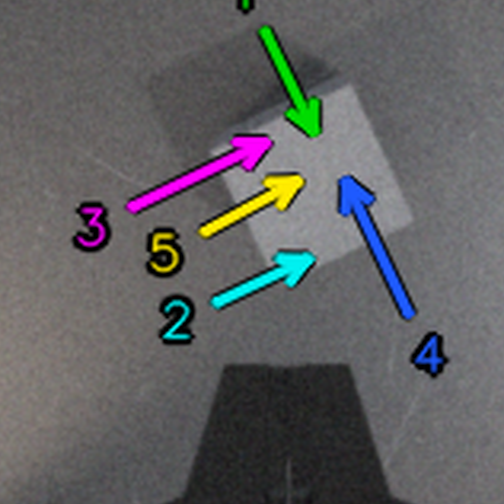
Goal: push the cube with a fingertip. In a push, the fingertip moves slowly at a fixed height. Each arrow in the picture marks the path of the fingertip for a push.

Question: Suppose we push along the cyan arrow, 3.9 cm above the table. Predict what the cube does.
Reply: It slides, and turns counterclockwise by about 25° (seen from above).
